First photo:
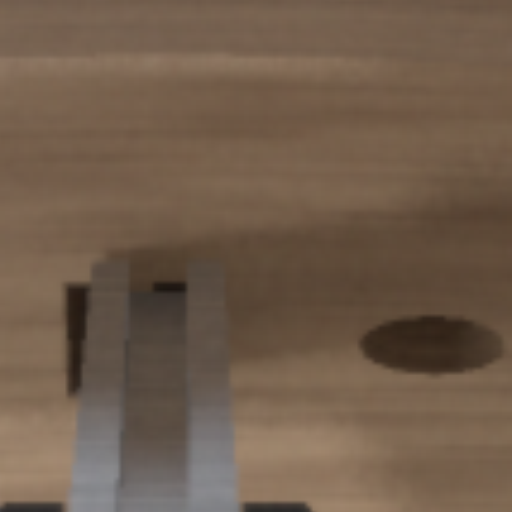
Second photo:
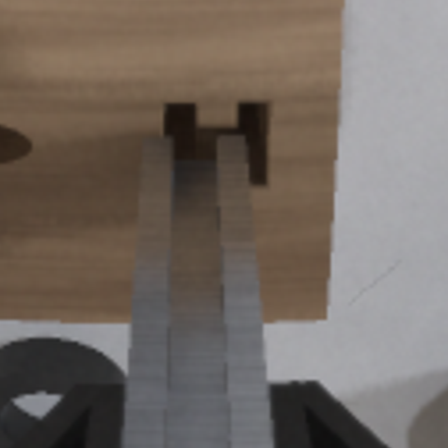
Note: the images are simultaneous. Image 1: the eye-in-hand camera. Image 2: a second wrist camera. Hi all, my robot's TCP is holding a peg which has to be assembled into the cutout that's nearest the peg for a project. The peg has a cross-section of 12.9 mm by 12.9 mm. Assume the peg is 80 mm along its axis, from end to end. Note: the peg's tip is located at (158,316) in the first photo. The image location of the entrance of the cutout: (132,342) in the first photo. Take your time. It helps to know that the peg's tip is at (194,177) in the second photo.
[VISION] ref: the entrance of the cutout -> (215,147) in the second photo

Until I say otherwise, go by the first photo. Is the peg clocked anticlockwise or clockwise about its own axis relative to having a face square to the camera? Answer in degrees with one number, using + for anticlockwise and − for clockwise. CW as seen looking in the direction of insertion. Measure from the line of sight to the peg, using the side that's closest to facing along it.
1
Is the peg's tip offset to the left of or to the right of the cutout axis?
Right
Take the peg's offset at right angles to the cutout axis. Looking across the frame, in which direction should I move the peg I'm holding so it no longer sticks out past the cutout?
To the left.
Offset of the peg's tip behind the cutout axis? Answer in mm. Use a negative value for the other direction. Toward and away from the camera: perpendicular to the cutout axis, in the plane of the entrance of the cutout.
-4
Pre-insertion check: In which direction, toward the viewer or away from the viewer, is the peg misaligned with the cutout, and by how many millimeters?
Toward the viewer, 4 mm
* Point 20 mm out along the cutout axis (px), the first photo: (127,448)
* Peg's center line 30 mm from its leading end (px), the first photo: (155,484)
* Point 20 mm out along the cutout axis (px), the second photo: (219,238)
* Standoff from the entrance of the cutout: 1 mm
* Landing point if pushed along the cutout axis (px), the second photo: (194,171)
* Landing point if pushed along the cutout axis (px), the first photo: (158,310)
